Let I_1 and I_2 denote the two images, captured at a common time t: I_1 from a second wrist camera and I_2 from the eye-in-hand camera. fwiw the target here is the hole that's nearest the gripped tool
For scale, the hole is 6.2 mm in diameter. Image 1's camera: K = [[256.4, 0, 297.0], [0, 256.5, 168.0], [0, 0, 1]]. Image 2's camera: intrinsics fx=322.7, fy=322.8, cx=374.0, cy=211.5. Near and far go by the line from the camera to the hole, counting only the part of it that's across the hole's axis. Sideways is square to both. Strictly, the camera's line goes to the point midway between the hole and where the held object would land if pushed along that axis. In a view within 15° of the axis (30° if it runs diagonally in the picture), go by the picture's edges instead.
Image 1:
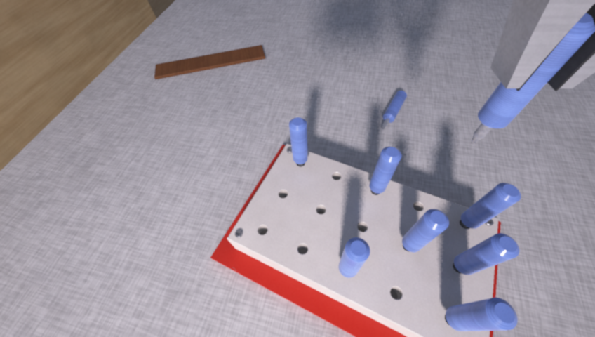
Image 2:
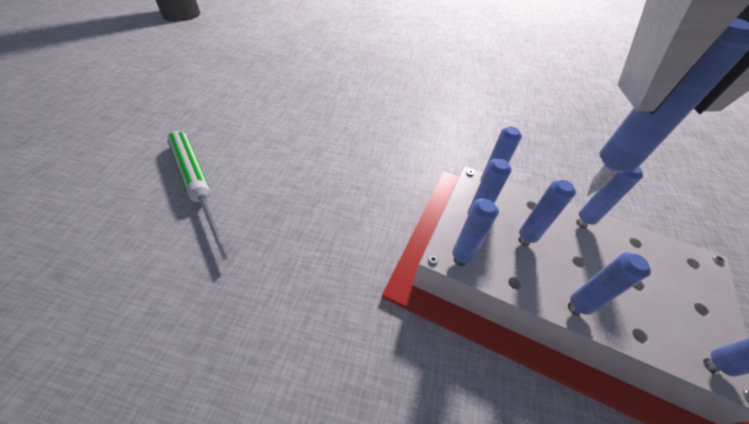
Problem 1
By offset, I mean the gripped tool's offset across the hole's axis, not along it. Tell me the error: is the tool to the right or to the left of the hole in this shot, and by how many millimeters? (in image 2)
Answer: To the left, 0.7 millimeters
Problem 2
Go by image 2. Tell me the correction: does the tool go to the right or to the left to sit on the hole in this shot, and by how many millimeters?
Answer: To the right, 0.7 millimeters
